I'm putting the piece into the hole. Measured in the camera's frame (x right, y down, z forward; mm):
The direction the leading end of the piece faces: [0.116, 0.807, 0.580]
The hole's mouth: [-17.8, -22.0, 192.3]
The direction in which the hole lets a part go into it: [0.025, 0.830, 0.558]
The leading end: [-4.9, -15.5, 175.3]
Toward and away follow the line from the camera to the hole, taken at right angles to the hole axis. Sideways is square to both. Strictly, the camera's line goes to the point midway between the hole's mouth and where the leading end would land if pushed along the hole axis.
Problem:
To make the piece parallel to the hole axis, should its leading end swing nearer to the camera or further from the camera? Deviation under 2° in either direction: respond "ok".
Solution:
ok
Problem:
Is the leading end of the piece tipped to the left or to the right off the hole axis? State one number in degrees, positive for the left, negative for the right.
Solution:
-5
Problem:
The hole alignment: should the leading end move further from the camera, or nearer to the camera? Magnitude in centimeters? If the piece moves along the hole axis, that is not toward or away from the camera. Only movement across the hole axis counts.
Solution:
1.87 cm further
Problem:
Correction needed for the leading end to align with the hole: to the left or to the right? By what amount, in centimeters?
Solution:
1.15 cm left
